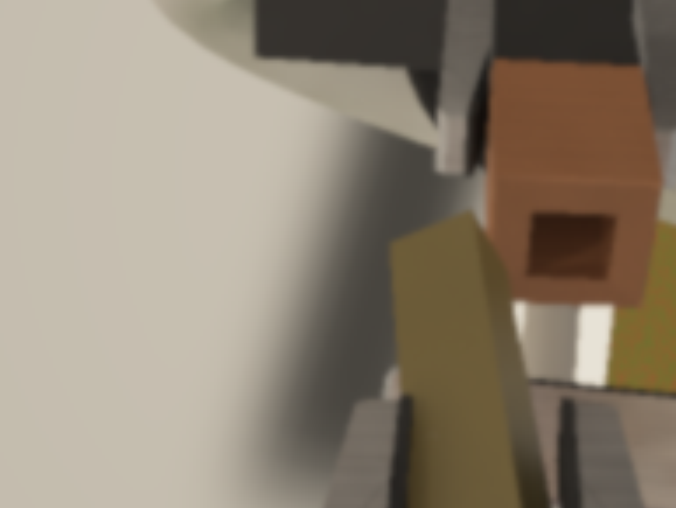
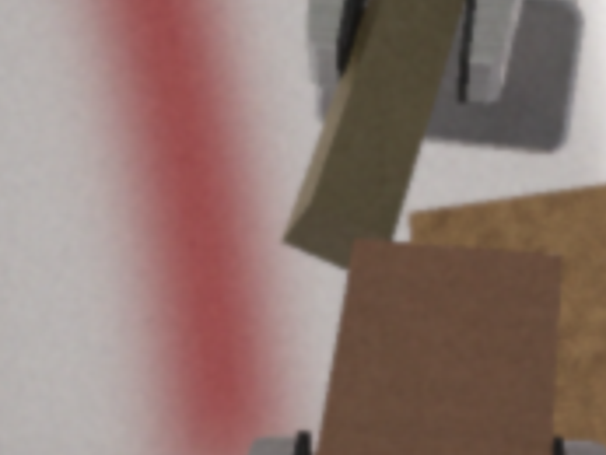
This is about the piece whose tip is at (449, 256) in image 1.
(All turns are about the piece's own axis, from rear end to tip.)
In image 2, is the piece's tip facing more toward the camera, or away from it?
toward
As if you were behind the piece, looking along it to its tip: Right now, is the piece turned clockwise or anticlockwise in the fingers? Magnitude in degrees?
24.3 degrees anticlockwise
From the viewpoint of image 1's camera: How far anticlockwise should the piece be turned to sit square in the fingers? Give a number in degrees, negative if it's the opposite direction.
-24.3
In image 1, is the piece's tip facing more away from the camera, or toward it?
away
